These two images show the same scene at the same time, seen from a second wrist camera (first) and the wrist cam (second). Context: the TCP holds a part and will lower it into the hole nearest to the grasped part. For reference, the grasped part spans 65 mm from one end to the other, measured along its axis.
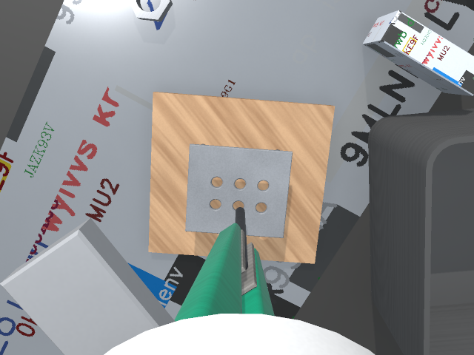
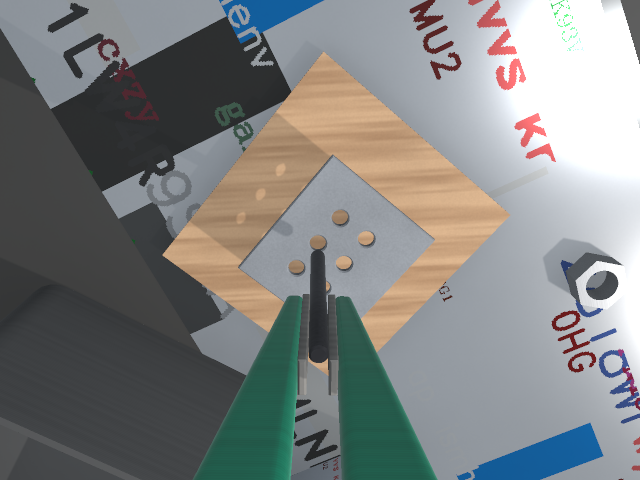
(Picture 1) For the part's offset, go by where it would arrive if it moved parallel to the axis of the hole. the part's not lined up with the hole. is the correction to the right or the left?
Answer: to the left
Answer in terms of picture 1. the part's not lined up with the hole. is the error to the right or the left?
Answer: to the right
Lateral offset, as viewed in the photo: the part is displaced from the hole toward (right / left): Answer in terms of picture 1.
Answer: Right
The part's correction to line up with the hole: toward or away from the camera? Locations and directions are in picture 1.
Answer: Away
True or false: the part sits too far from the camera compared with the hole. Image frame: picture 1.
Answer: False
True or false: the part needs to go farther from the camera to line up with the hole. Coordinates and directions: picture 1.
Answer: True
